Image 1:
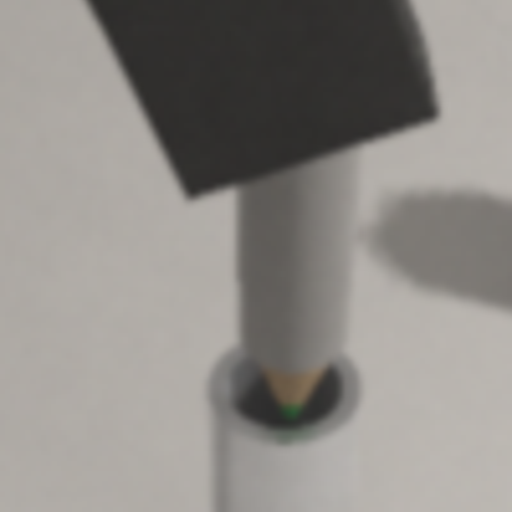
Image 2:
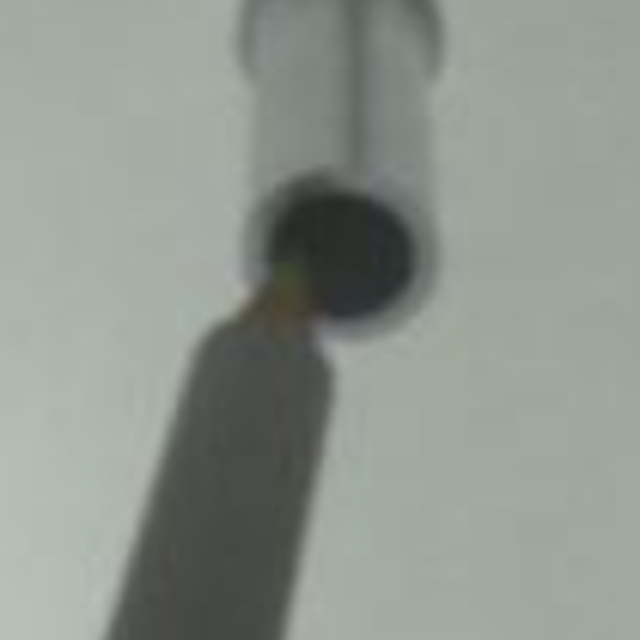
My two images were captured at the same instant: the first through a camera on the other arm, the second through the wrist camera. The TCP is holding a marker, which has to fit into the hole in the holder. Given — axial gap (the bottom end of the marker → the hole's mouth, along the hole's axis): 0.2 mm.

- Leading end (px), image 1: [290, 412]
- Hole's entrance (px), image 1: [284, 387]
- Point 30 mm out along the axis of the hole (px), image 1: [287, 179]
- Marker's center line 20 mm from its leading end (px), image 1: [294, 298]
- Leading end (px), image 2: [292, 259]
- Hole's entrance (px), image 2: [340, 257]
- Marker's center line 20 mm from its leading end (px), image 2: [251, 421]
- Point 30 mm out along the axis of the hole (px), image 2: [341, 523]
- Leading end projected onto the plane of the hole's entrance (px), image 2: [292, 257]
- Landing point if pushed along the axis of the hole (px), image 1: [290, 413]
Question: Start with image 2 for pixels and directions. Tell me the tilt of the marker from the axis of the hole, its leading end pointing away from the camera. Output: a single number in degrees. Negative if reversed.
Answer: 0
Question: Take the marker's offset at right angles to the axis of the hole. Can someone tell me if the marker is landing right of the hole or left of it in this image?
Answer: It's landing left of it.
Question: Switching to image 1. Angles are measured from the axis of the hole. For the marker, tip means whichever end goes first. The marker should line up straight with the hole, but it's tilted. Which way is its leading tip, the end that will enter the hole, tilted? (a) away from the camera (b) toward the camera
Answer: a
